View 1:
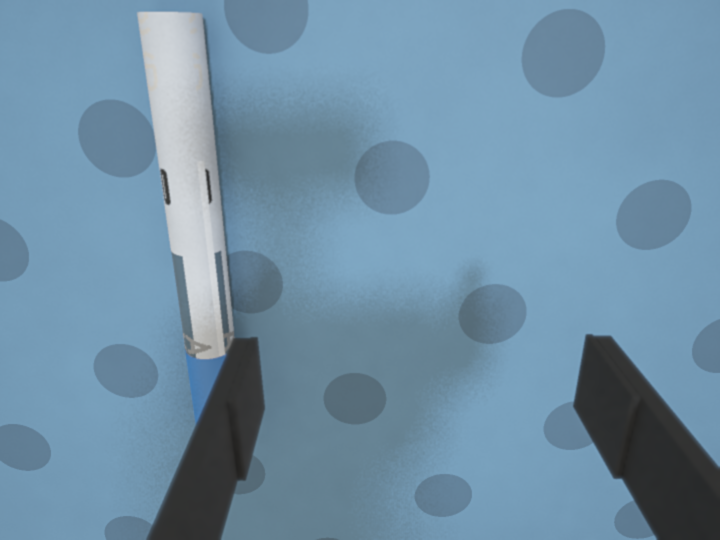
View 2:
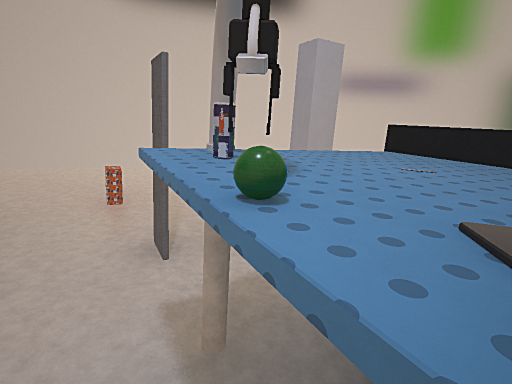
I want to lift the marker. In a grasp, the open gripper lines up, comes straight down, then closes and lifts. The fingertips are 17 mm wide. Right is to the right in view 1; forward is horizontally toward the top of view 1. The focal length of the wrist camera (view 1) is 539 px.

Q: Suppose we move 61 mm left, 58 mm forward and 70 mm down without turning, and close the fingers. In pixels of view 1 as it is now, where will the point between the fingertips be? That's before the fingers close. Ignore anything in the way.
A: (179, 42)

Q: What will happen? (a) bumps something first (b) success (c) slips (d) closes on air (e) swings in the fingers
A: b
